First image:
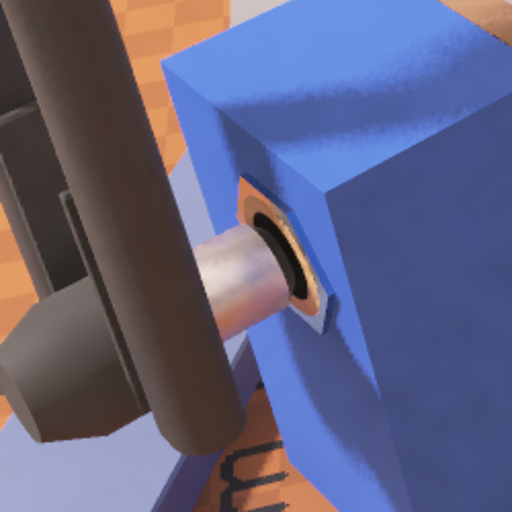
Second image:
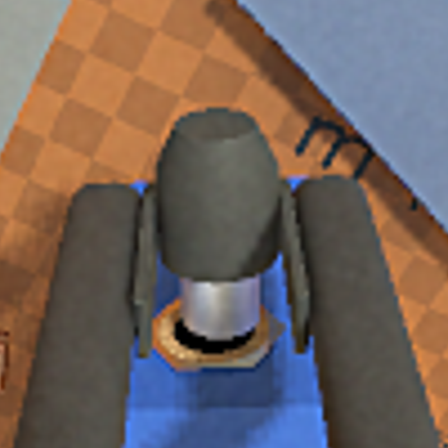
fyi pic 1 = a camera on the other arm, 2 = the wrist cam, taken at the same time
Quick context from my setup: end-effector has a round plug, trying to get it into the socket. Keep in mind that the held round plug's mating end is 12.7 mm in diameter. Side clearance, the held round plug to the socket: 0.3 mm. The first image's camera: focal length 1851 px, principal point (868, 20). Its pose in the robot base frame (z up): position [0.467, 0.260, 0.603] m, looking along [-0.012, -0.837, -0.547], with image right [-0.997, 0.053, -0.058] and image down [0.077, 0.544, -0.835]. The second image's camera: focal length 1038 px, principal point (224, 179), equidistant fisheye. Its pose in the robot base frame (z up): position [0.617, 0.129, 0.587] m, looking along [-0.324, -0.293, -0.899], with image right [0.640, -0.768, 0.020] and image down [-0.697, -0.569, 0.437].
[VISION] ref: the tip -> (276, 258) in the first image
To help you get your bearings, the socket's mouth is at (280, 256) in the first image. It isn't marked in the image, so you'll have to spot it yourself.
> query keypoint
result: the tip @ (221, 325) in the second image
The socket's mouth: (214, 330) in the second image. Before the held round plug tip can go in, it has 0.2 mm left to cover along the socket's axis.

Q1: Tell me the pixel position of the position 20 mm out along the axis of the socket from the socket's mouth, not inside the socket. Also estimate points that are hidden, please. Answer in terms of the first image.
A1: (140, 333)

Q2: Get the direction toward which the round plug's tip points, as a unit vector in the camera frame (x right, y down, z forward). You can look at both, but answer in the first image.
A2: [0.72, -0.41, 0.56]

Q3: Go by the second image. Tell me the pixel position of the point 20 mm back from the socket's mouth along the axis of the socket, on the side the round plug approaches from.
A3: (209, 222)

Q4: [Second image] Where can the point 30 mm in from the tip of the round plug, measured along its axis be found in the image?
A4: (216, 159)

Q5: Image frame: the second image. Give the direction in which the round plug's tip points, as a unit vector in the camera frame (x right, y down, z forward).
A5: [0.03, 0.90, 0.44]

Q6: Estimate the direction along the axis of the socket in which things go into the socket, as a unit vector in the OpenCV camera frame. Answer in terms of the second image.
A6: [0.03, 0.90, 0.44]

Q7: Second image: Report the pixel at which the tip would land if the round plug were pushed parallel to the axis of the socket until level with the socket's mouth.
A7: (221, 326)

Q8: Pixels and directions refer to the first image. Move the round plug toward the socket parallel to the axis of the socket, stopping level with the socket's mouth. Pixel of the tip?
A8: (277, 257)

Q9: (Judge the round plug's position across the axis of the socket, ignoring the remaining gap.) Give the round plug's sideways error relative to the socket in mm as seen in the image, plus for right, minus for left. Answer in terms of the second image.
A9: +1.3 mm
